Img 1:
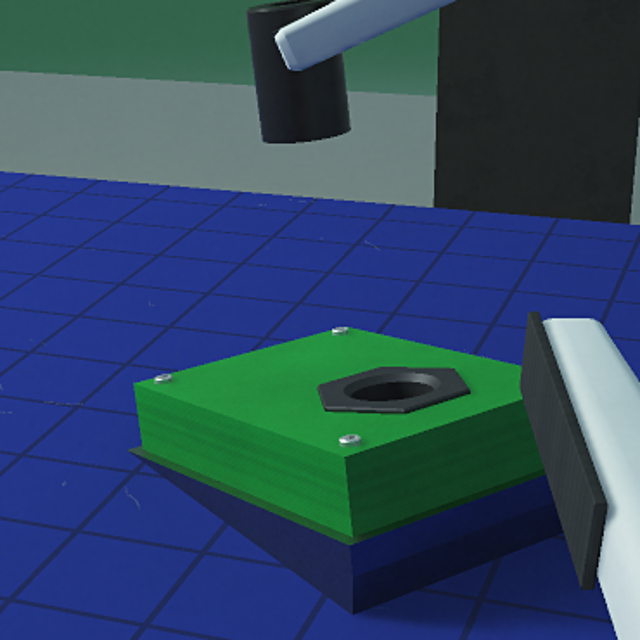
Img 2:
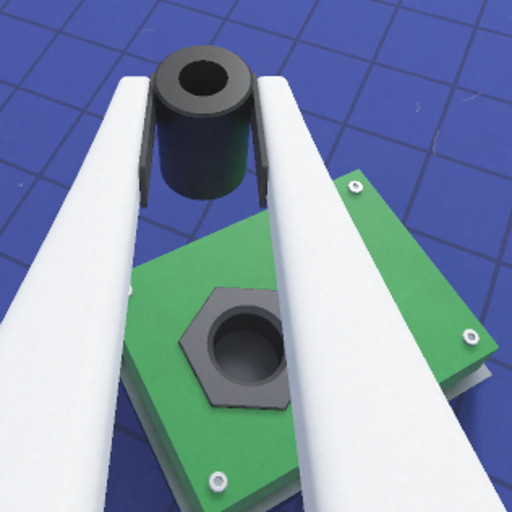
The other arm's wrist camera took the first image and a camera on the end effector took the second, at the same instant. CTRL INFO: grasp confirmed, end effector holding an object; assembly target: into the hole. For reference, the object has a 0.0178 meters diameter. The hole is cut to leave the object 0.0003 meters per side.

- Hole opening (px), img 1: (391, 386)
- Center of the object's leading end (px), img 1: (306, 134)
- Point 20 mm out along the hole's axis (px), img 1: (383, 298)
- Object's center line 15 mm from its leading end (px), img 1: (297, 57)
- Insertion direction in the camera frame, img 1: [0.11, 0.95, 0.30]
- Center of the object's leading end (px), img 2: (203, 164)
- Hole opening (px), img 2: (248, 344)
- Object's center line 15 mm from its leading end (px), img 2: (203, 116)
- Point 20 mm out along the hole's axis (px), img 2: (256, 311)
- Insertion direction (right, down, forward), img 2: [-0.05, 0.62, 0.78]
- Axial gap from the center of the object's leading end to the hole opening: 58.1 mm
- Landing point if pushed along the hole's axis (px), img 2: (194, 290)
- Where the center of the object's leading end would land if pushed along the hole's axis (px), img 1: (334, 413)
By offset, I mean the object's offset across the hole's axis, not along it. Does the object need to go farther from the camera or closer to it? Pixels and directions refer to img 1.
Farther from the camera, by 16.1 mm.
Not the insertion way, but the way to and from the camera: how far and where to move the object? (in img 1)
16.1 mm farther from the camera
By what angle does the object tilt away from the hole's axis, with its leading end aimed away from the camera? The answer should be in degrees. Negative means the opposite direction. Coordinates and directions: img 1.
3
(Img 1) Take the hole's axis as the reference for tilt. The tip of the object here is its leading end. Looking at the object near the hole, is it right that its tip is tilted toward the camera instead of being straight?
No
